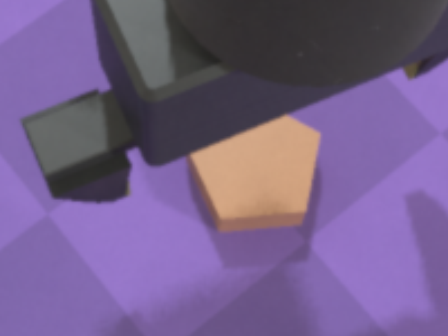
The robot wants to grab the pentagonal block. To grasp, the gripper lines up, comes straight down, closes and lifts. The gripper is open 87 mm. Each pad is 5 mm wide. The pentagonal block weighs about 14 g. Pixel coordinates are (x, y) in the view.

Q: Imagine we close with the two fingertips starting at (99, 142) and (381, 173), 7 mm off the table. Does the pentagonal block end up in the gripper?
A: Yes
